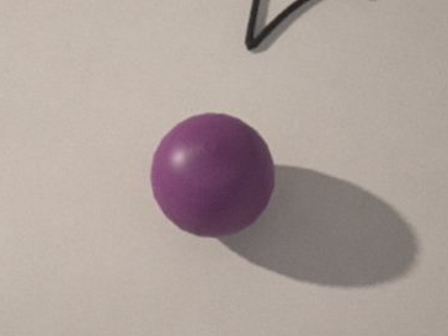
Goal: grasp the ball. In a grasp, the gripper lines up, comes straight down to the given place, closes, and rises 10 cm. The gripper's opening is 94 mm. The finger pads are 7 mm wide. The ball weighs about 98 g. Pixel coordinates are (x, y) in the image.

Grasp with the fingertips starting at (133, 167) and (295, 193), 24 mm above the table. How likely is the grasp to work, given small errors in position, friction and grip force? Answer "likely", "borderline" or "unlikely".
likely
